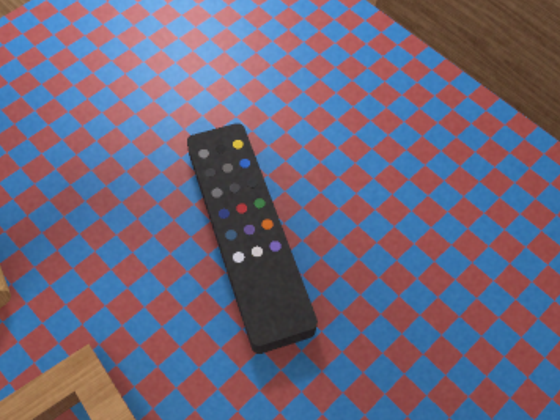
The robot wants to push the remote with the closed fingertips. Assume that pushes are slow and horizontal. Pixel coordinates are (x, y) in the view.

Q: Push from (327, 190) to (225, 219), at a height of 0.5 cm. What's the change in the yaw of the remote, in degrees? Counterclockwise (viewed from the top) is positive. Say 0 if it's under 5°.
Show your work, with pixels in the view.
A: In the view, it goes mostly left.
The center of mass is at (247, 230).
The push's line passes above the center of mass.
Pushing left, above the center of mass, turns it counterclockwise.
Answer: 25
